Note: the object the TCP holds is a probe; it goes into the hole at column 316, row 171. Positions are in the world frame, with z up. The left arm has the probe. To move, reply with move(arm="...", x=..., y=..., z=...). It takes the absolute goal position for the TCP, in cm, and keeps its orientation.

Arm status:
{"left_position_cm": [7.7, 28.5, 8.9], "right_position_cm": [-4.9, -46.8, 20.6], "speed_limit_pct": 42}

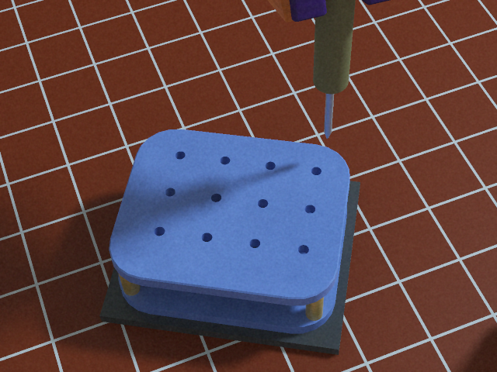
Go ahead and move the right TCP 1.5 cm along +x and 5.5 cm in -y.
move(arm="right", x=-3.4, y=-52.3, z=20.6)
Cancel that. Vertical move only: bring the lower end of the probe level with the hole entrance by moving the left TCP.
move(arm="left", x=7.7, y=28.5, z=8.0)
